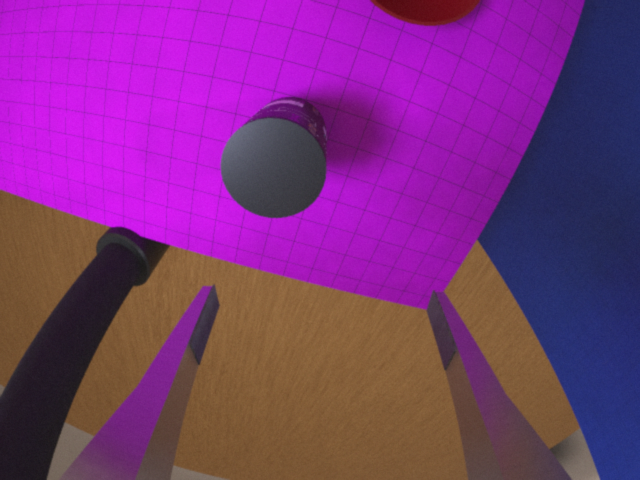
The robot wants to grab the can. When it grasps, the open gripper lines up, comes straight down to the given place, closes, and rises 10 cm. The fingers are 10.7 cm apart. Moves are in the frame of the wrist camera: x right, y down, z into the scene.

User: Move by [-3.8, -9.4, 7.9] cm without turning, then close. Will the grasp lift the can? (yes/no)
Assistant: yes
